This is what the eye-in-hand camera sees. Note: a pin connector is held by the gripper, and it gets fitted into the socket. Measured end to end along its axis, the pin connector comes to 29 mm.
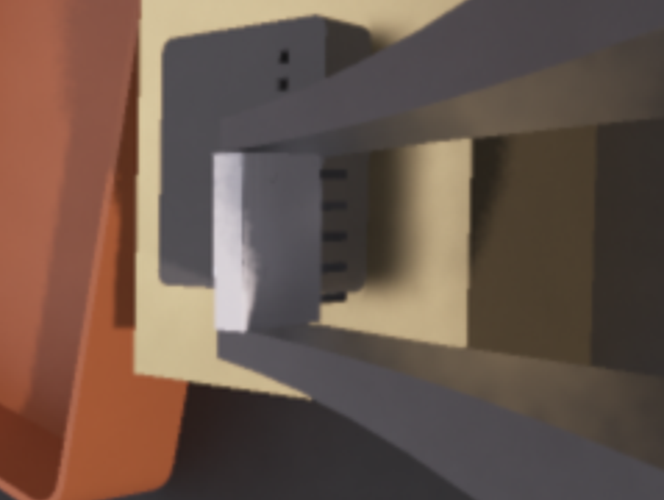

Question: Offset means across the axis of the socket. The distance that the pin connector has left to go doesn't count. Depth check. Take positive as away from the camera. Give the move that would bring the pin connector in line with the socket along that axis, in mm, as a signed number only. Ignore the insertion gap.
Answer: +22
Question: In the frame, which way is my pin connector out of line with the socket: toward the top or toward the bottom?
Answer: bottom
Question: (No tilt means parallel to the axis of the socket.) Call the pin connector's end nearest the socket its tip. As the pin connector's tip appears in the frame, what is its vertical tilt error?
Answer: Tip tilted up
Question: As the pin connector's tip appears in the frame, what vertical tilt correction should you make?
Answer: Tip tilted down
